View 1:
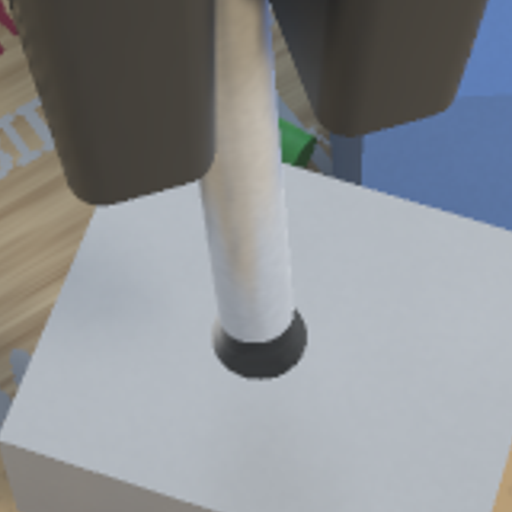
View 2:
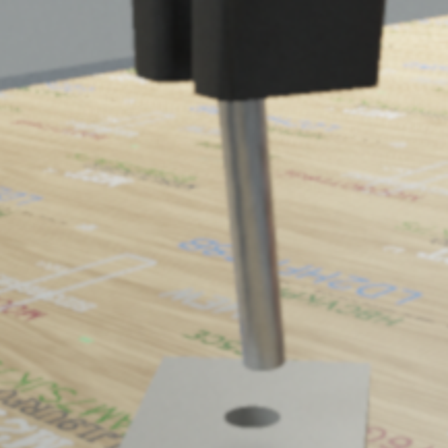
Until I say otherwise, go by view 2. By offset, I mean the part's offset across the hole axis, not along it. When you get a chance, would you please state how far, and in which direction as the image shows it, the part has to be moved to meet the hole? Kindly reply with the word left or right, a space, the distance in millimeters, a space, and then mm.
left 1.5 mm

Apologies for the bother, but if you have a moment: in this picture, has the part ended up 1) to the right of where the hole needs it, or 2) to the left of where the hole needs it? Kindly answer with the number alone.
1

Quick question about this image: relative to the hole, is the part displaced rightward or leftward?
It's displaced rightward.

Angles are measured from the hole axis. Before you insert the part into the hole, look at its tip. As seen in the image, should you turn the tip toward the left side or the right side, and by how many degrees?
The left side, 5 degrees

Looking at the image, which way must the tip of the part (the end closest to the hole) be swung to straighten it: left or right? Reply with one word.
left

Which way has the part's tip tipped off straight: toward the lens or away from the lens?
Away from the lens, by 6°.

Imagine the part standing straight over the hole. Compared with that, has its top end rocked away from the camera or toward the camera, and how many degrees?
Toward the camera, 6 degrees.
